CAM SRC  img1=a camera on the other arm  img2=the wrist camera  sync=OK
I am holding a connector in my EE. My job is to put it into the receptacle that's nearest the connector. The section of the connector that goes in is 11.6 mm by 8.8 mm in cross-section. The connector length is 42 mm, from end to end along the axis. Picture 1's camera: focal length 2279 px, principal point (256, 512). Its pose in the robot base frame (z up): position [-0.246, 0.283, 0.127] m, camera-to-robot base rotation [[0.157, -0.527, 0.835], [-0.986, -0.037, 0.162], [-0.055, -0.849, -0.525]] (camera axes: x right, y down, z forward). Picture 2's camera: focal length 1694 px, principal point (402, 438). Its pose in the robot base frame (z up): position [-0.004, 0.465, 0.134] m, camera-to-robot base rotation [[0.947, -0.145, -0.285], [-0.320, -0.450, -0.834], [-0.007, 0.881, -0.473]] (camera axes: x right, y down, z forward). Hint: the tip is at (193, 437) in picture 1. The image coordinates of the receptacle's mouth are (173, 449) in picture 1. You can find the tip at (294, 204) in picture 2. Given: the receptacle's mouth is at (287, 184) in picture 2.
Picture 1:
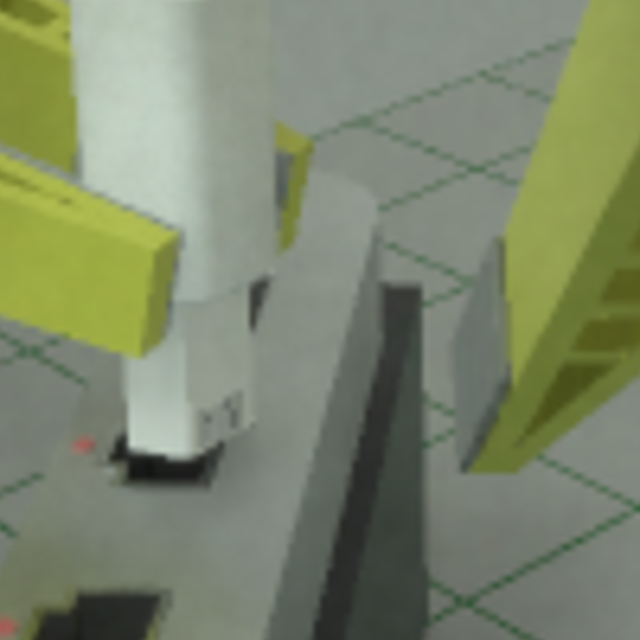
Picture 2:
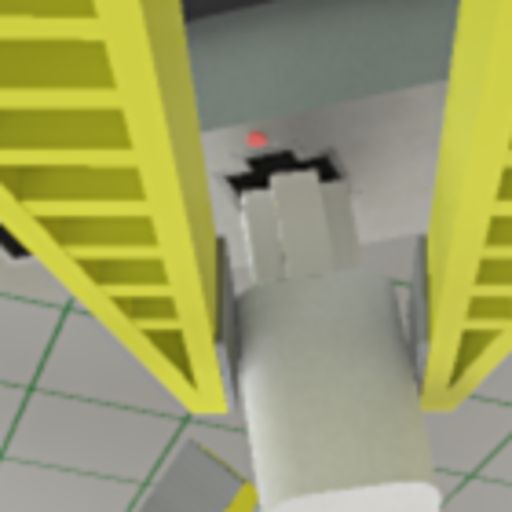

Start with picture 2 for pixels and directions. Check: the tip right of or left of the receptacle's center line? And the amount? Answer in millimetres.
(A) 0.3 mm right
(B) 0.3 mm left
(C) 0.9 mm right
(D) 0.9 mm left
C

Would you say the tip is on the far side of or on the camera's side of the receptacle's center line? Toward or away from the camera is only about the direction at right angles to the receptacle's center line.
Far side

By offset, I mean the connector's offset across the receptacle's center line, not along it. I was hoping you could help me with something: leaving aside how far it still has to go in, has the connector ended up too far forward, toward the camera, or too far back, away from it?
back

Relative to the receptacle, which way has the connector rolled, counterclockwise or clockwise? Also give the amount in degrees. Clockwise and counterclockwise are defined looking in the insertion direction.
20.7° clockwise

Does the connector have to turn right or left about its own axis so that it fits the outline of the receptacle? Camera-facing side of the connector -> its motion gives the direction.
Left

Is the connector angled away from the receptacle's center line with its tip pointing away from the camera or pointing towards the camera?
Away

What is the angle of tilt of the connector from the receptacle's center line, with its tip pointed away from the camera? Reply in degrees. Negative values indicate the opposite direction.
5.5

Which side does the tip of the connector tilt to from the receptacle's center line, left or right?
Left
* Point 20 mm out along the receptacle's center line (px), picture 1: (156, 256)
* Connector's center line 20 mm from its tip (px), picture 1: (182, 227)
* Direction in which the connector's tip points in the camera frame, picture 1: [0.04, 0.94, 0.35]
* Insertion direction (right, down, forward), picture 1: [0.05, 0.85, 0.53]
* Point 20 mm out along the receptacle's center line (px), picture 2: (280, 338)
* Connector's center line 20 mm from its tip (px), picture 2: (320, 348)
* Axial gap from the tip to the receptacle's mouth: 1.4 mm
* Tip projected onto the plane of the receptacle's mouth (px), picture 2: (294, 194)
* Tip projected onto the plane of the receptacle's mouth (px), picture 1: (194, 450)

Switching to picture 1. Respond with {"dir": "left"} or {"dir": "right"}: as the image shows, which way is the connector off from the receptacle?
{"dir": "right"}

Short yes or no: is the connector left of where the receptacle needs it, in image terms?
No
